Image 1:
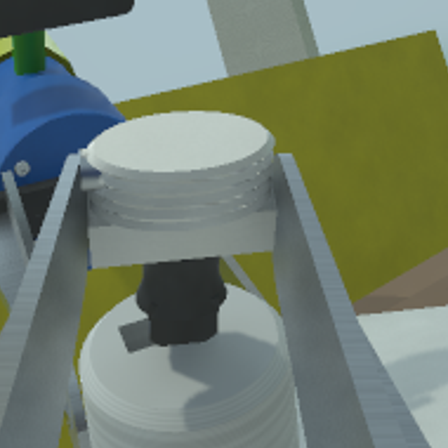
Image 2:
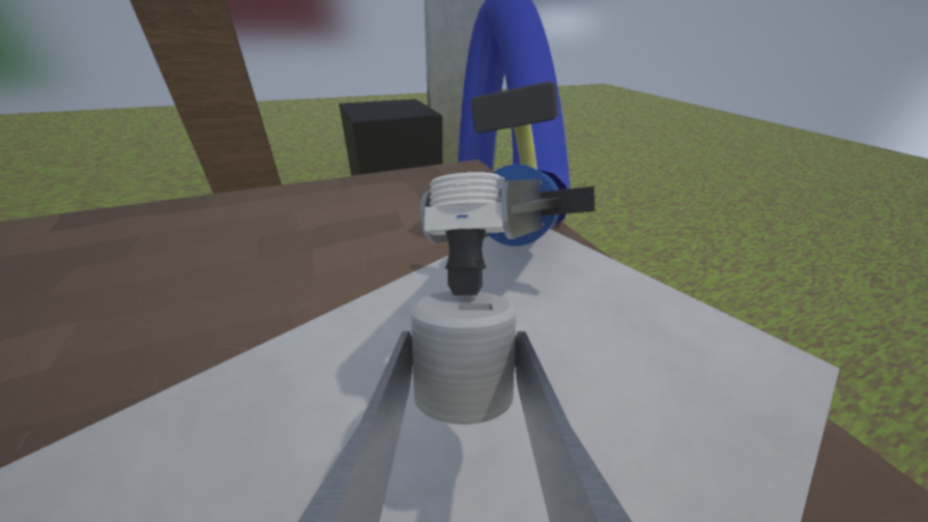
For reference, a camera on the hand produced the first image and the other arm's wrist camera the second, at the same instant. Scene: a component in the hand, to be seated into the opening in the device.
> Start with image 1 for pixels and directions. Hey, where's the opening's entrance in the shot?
(154, 330)

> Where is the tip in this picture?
(181, 331)

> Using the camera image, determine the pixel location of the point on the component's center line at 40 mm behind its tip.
(181, 178)

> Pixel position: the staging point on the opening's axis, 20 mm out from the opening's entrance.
(143, 241)

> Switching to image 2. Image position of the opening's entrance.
(475, 306)

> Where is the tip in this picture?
(465, 295)

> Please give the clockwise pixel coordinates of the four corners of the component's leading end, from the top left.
(453, 295), (474, 295), (477, 295), (456, 295)

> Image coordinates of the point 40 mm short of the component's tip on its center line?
(465, 199)

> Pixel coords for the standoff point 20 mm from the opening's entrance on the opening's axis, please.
(475, 255)

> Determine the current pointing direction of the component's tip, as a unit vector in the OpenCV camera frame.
[0.00, 0.99, -0.10]

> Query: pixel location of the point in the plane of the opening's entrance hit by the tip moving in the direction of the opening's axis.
(465, 301)

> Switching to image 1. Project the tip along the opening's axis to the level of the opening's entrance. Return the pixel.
(182, 343)

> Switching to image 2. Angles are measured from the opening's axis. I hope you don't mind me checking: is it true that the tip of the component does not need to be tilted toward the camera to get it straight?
Yes

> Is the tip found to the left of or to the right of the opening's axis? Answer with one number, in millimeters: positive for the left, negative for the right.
3.9

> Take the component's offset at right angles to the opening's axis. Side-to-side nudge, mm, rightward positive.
3.9 mm

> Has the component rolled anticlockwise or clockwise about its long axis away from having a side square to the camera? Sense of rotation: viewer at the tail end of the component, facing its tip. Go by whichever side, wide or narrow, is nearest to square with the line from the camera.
clockwise

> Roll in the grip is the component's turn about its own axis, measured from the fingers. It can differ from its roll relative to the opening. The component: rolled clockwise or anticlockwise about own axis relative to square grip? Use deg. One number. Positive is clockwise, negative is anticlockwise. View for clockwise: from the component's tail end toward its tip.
-6.5

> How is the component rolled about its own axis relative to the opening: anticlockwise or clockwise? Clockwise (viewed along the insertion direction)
clockwise

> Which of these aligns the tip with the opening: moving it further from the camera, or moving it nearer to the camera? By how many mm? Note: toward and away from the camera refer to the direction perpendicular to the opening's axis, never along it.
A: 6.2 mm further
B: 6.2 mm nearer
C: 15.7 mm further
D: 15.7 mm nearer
B

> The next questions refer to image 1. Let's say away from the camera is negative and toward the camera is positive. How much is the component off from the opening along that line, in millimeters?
+5.2 mm
